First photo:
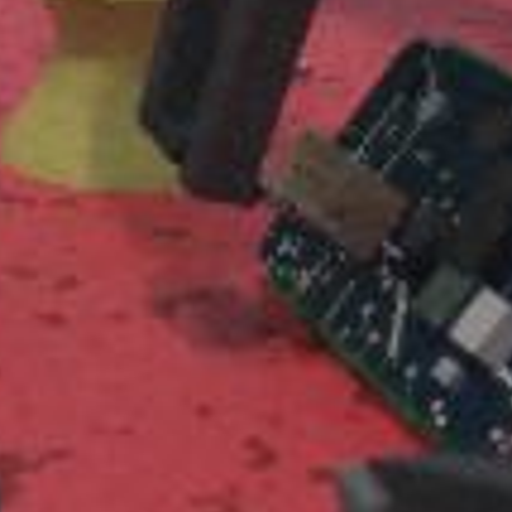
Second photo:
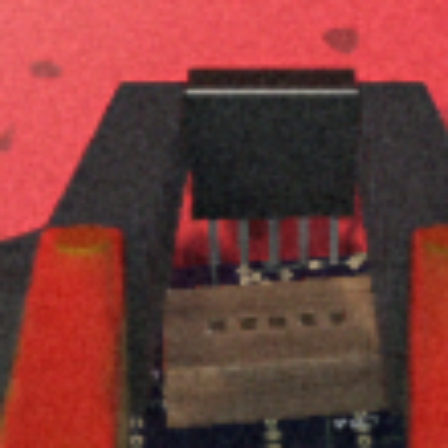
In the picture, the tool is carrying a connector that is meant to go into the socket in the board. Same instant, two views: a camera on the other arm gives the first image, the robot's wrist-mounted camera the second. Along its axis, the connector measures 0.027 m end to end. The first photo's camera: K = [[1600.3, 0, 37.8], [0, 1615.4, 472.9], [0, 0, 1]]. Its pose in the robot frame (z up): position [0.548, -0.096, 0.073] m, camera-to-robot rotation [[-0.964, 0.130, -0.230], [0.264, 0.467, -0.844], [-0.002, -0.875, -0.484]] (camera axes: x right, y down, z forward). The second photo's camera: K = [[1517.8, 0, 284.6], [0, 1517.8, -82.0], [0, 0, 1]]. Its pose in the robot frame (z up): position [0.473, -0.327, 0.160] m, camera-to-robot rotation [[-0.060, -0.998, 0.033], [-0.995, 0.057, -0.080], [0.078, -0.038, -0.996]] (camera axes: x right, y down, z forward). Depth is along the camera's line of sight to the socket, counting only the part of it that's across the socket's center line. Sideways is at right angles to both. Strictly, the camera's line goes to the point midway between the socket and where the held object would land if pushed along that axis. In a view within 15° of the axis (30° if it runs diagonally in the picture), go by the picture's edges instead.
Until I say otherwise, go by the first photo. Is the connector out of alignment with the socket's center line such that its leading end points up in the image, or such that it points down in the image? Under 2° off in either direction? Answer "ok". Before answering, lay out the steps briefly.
Leading end at (280, 201)
20 mm back along its center line: (191, 146)
If it were straight, that would be at (195, 141)
The difference has a component of 6.1 px down in the image
At about 6.22 px/mm, that's 6.1 / 6.22 = 1.0 mm
Its back end leans asin(1.0 / 20) = 3° that way, so its leading end points up in the image
Final answer: up

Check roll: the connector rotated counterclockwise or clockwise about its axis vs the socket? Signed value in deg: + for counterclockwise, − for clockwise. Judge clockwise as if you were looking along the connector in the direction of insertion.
-6

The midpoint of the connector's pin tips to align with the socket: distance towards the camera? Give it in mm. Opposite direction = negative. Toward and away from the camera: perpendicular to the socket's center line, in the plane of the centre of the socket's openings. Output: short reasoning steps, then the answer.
The first photo: leading end at (280, 201), socket at (315, 178)
The second photo: leading end at (274, 261), socket at (277, 320)
Let g be the gap along the axis, d the offset away from the first photo's camera, and s the offset downward in the first photo
s ≈ 6.5 mm
In the first photo it looks 2.5 mm out along the axis: 0.86 g + 0.52 d - 0.01 s = 2.5
In the second photo it looks -0.3 mm across the axis (right is positive): 0.99 d - 0.12 s = -0.3
Solving: g = 2.7 mm, d = 0.5 mm
Final answer: 0.5

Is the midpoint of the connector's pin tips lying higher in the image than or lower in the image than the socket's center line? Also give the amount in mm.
6.5 mm lower
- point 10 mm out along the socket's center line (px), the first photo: (273, 148)
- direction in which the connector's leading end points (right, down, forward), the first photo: [0.81, 0.37, 0.46]
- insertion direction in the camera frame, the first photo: [0.78, 0.41, 0.47]
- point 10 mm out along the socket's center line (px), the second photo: (276, 259)
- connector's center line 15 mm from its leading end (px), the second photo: (272, 163)
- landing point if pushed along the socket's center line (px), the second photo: (274, 277)
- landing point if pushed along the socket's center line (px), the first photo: (291, 209)

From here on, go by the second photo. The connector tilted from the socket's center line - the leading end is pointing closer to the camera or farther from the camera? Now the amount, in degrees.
3° closer
